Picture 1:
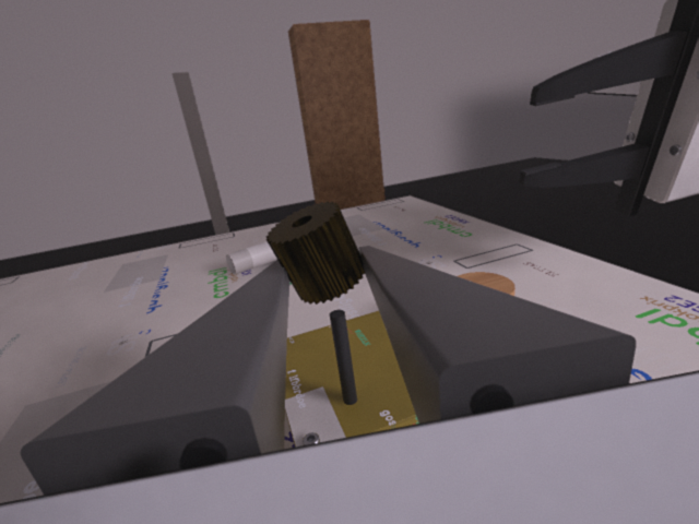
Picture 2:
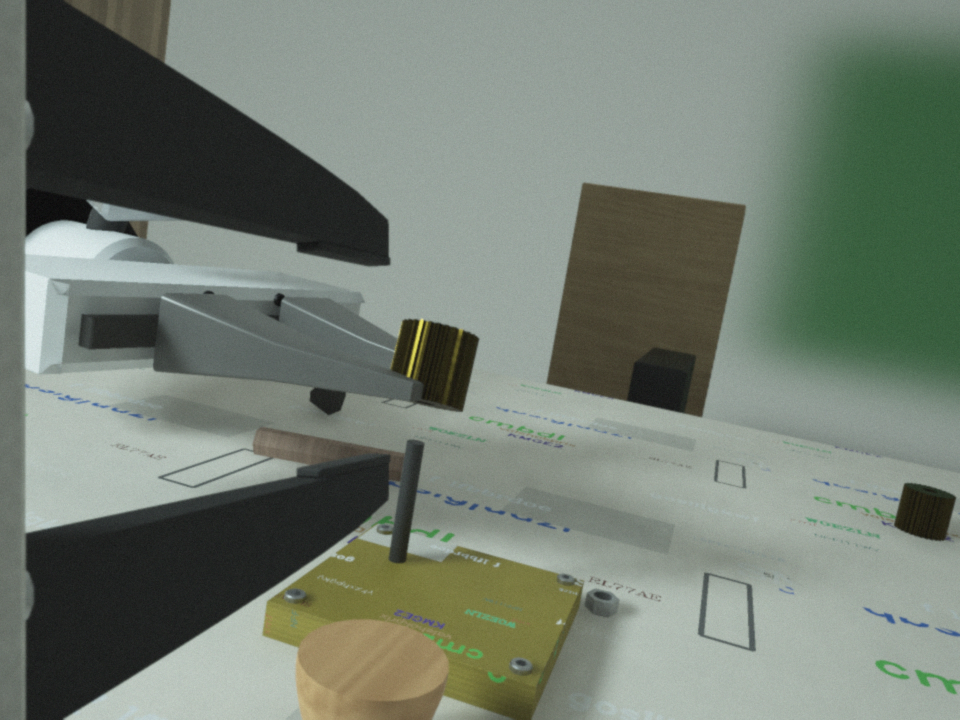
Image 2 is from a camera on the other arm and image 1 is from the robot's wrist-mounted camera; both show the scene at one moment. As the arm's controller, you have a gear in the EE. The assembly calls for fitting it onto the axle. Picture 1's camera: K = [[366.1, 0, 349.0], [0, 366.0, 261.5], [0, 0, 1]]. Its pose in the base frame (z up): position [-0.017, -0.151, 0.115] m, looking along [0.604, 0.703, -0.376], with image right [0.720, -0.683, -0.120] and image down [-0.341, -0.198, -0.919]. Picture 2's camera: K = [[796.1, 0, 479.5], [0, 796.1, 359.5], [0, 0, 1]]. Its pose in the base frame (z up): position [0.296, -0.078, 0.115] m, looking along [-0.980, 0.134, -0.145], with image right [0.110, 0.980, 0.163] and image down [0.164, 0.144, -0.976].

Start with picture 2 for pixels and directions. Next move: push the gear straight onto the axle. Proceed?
Not yet. Swing the gear's upper end 4° left and 16° to the near side, pivoting on its leading end. Shift the gear 0.6 mm left. Then guide it straight on.
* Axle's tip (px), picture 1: (337, 313)
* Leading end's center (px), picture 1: (331, 280)
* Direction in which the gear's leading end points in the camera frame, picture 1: [0.38, 0.80, 0.46]
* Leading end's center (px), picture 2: (423, 402)
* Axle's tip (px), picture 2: (415, 442)
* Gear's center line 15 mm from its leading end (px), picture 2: (434, 356)
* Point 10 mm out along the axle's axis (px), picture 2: (420, 411)
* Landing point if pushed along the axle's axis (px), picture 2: (417, 442)
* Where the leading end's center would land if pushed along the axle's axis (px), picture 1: (336, 312)

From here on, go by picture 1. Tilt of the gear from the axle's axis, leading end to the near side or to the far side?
Far side

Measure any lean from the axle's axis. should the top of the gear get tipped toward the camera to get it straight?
no
